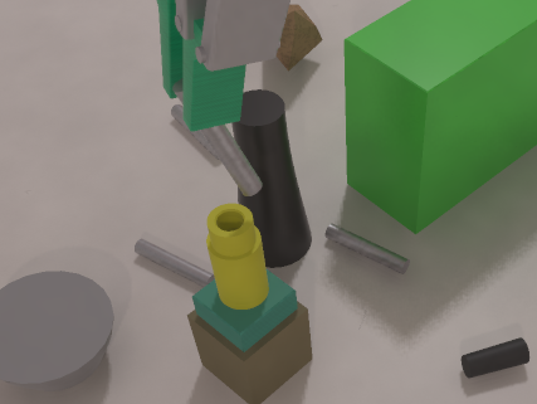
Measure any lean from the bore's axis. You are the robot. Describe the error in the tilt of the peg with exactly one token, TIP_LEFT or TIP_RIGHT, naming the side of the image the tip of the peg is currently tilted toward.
TIP_RIGHT

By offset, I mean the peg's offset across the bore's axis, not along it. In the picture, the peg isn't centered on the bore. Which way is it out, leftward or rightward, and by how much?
Rightward, 11 mm

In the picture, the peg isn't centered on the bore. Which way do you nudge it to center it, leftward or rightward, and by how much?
Leftward, 11 mm

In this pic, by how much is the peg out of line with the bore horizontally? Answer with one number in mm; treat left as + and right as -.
-11 mm

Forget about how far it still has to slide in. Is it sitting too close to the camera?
No

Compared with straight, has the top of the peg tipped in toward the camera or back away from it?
It has tipped 6 degrees back away from the camera.

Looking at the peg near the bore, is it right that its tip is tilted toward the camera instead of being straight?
Yes

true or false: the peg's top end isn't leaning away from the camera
false
